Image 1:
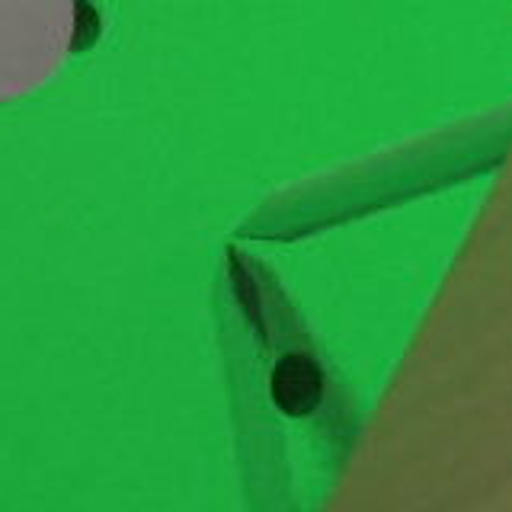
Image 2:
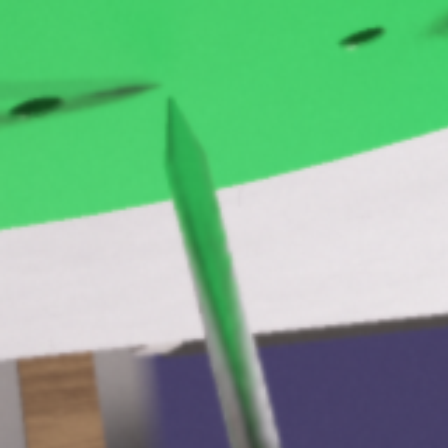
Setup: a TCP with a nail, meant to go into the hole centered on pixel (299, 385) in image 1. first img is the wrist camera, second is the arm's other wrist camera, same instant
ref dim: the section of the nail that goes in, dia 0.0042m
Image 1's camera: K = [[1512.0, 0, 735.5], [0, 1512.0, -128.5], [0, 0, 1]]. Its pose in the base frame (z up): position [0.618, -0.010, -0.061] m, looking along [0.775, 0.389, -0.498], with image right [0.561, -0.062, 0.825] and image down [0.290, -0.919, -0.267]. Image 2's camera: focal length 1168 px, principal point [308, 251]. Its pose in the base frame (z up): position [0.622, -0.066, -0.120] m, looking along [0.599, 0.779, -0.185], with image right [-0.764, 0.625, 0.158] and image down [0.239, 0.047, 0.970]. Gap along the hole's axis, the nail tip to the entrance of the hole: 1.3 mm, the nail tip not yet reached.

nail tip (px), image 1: [235, 233]
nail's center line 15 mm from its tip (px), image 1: [364, 186]
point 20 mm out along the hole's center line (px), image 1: [475, 320]
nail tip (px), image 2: [170, 97]
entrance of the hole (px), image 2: [36, 108]
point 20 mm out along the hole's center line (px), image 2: [96, 318]
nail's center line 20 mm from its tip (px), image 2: [220, 300]
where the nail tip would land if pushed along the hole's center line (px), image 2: [166, 84]
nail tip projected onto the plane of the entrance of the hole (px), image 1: [225, 238]
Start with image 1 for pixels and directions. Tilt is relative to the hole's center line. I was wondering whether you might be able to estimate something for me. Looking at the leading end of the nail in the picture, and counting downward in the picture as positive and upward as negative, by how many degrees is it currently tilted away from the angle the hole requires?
-3°
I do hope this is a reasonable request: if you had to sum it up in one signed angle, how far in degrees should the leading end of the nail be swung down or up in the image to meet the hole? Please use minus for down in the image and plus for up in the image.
-3°
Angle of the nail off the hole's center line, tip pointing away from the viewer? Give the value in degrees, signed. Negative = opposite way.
0
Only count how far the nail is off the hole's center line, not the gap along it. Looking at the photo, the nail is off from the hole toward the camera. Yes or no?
Yes
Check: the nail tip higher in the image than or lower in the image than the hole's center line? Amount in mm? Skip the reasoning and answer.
12.4 mm higher
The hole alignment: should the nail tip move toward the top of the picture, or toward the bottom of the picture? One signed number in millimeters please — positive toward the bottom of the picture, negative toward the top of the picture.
12.4
